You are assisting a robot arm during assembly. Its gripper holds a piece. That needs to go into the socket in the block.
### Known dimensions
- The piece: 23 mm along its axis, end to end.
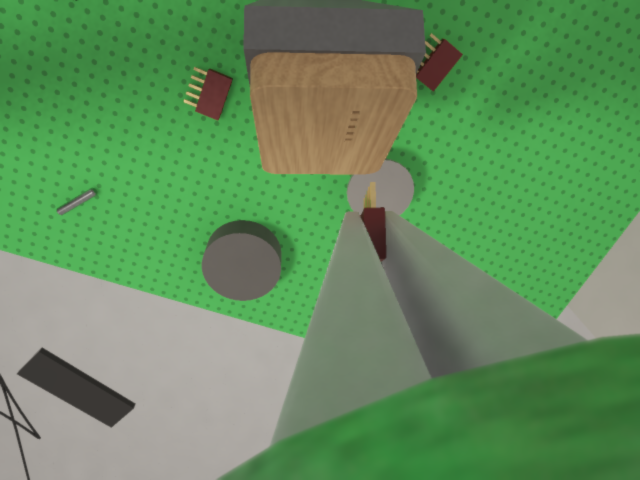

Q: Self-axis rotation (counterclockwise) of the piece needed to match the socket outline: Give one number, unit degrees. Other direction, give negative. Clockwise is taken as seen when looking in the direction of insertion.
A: -3
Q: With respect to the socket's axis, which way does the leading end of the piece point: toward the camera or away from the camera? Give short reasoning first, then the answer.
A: If it were straight, the piece would be seen about 73° from end-on
It's seen about 76° from end-on
Its rear end leans 76 - 73 = 3° away from the camera, so its leading end points toward the camera
=> Toward
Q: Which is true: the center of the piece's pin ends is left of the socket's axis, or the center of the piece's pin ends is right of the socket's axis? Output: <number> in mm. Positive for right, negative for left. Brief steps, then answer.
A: Leading end at (368, 191), socket at (352, 127)
Gap along the axis ≈ 22.3 mm
Pushed straight in, it lands at (366, 125)
Its miss has a component of 14.5 px right
Scale that way ≈ 3.07 px/mm
Offset = 14.5 / 3.07 = 4.7 mm
=> 4.7
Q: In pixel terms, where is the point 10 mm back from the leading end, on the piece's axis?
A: (369, 222)
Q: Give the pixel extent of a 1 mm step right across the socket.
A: 3.1
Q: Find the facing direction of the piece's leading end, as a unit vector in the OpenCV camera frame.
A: [-0.01, -0.99, 0.14]
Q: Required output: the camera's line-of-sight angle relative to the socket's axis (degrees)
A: 65 degrees
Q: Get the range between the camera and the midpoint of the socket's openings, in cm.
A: 16.2 cm
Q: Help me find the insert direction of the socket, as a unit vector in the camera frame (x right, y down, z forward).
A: [-0.02, -0.98, 0.21]
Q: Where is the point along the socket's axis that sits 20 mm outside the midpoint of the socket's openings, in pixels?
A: (353, 185)
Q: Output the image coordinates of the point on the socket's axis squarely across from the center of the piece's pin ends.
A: (354, 192)
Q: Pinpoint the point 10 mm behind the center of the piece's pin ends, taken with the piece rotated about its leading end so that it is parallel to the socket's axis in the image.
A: (370, 221)
